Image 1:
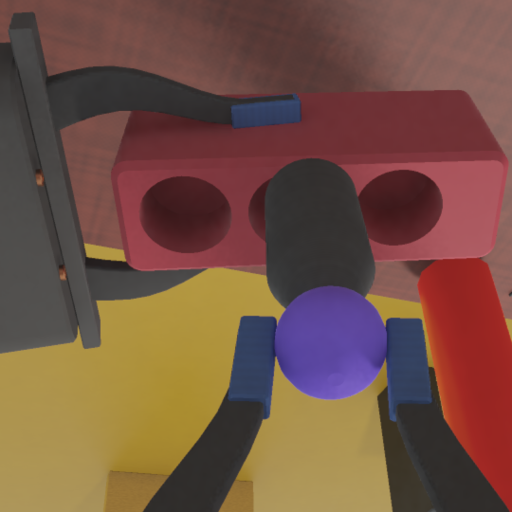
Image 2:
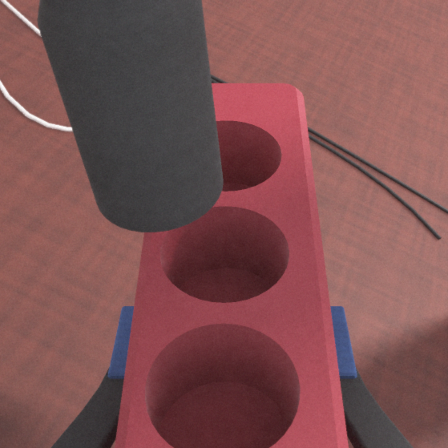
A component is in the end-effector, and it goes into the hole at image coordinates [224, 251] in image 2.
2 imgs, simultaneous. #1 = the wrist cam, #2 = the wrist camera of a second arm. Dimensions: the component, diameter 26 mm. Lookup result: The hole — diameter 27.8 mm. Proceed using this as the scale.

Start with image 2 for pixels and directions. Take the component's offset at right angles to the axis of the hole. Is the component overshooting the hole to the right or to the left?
left
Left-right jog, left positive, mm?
-12.6 mm
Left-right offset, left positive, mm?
12.6 mm
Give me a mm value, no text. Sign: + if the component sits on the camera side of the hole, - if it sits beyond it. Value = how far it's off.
-5.7
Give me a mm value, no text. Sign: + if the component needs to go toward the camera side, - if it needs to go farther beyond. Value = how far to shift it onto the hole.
5.7
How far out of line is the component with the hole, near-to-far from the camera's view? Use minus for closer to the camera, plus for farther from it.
+5.7 mm
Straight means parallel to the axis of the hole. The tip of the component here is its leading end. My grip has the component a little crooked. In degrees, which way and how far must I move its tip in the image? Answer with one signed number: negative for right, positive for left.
4°
